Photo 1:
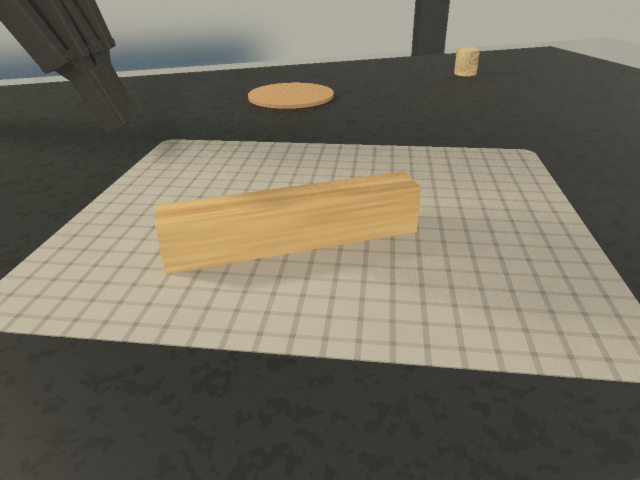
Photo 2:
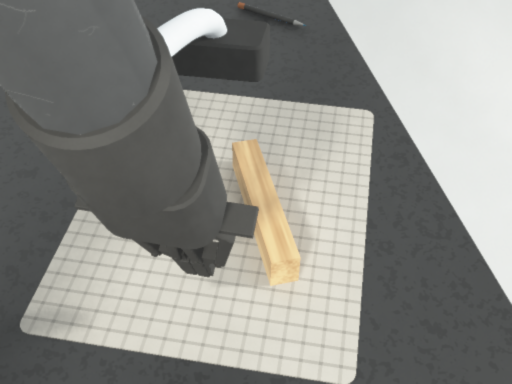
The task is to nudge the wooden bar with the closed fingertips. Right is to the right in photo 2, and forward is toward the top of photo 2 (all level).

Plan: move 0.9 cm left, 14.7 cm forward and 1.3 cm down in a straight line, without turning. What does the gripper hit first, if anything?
Nothing
